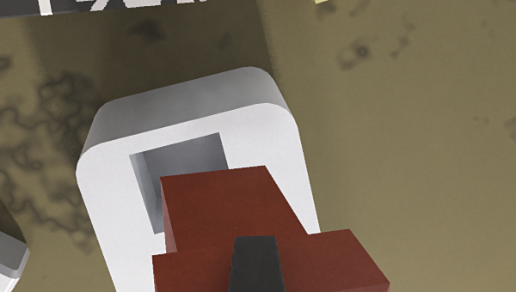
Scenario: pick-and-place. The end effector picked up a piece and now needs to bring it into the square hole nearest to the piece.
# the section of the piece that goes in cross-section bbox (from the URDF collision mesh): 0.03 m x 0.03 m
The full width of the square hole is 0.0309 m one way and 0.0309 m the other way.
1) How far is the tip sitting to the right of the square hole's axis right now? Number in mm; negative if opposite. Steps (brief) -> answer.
Tip at (214,216), square hole at (185,184)
Gap along the axis ≈ 33.3 mm
Pushed straight in, it lands at (209,171)
Its miss has a component of 24.4 px right
Scale that way ≈ 2.96 px/mm
Offset = 24.4 / 2.96 = 8.2 mm
So: 8.2
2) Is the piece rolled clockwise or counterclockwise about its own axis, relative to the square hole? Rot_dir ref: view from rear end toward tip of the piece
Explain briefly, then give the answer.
Across its tip, its midline runs from (167,222) to (260,210)
Matched to the square hole, that would run from (169,230) to (259,202)
So it's rolled about 12° clockwise
So: clockwise
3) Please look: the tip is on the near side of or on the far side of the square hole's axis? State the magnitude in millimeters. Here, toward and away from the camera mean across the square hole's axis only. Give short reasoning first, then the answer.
Tip at (214,216), square hole at (185,184)
Gap along the axis ≈ 33.3 mm
Pushed straight in, it lands at (209,171)
Its miss has a component of 11.2 px to the near side
Scale that way ≈ 2.7 px/mm
Offset = 11.2 / 2.7 = 4.1 mm
So: near side, 4.1 mm
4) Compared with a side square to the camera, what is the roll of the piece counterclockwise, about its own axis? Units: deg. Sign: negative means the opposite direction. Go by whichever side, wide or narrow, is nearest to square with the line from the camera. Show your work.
Across its tip, its midline runs from (167,222) to (260,210)
Square to the camera, that would run from (170,233) to (258,199)
So it's rolled about 16° clockwise
So: -16
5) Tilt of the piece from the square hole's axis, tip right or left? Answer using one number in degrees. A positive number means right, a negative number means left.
-7
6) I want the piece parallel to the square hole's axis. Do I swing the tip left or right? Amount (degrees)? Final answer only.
right, 7°
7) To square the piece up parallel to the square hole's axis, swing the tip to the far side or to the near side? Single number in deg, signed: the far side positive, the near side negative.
1
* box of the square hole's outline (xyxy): [128, 132, 240, 234]
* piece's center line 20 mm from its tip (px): (227,250)
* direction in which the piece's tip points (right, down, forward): [-0.22, -0.34, 0.91]
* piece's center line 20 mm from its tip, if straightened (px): (219,250)
